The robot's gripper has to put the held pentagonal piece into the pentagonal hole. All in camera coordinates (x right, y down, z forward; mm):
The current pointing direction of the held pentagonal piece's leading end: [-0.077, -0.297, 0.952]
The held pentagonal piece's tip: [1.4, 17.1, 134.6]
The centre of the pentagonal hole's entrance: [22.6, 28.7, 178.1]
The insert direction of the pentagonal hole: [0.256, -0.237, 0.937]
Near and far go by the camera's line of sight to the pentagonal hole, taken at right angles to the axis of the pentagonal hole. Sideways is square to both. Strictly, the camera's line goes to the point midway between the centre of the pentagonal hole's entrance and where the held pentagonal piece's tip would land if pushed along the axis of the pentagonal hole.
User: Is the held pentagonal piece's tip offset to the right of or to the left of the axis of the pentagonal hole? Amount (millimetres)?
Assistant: 18.1 mm left

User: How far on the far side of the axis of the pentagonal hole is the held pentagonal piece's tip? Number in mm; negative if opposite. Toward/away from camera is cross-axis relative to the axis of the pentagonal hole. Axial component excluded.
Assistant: -16.1

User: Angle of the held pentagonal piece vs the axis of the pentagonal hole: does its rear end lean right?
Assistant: yes
